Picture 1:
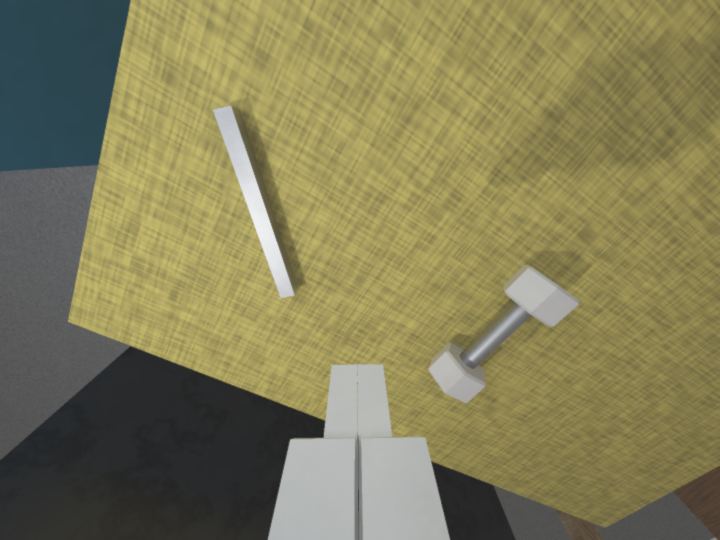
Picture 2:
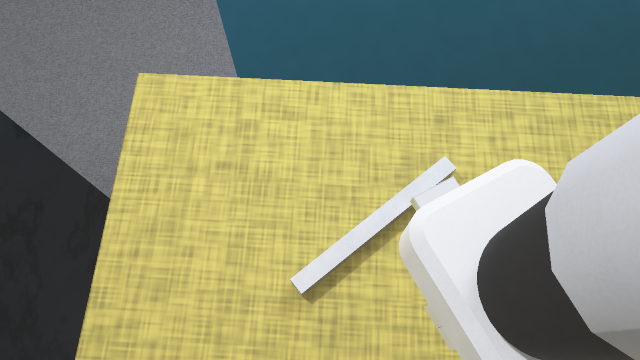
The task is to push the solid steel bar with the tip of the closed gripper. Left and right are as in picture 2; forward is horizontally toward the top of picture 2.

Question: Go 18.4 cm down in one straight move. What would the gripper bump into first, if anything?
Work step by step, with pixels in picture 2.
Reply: Path of the gripper's tip: [449, 320] to [396, 338]
Height above the table: 20.0 cm to 1.6 cm
Nothing is in the way.
Answer: Nothing
